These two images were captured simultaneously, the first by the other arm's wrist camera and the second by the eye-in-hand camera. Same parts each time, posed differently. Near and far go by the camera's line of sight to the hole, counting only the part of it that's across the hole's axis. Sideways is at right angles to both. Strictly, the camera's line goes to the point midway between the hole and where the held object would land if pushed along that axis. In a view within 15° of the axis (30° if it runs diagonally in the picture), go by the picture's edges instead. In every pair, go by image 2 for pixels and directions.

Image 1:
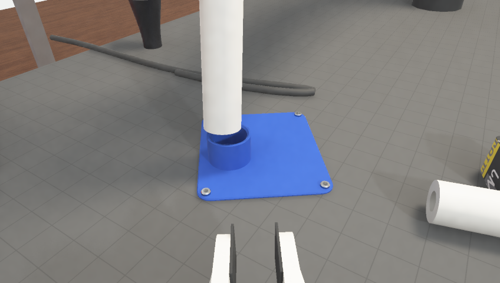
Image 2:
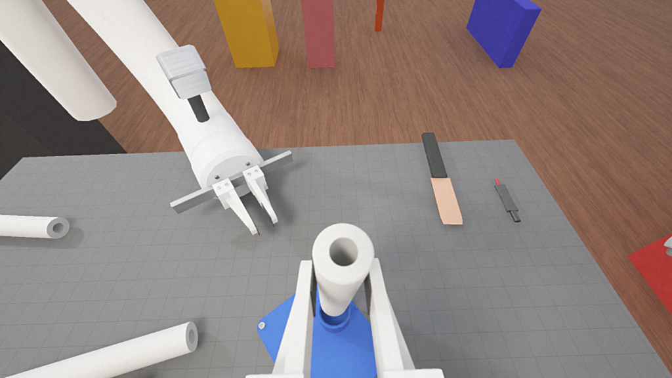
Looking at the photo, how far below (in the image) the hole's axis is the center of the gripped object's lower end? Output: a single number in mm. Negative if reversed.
-5.2
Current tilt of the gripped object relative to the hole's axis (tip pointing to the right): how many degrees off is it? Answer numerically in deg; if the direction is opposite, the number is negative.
-3
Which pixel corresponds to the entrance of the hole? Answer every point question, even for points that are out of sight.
[334, 310]
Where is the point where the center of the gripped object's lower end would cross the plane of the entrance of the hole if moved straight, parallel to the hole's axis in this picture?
[334, 303]
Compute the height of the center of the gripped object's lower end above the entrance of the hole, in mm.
7.3 mm

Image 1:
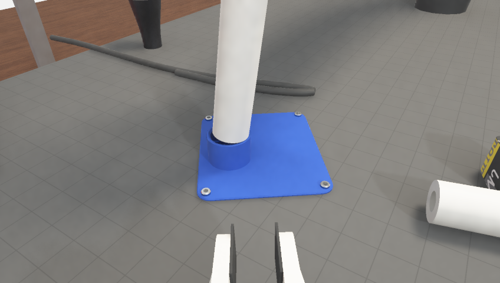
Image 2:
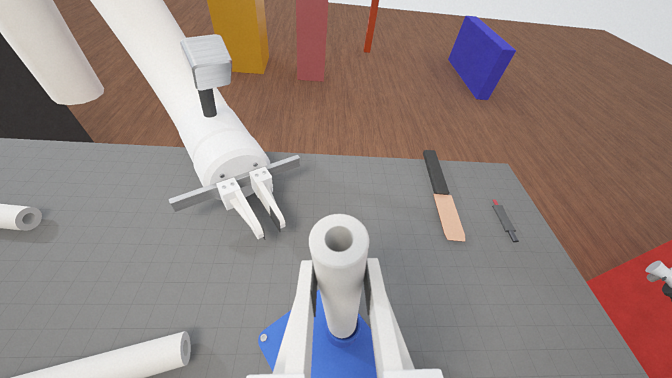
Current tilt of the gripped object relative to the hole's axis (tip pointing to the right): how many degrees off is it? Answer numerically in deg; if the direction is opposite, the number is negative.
+5
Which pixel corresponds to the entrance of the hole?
[344, 322]
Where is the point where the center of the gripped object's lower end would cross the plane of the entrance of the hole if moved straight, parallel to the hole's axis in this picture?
[341, 322]
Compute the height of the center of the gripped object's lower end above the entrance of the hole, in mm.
1.6 mm
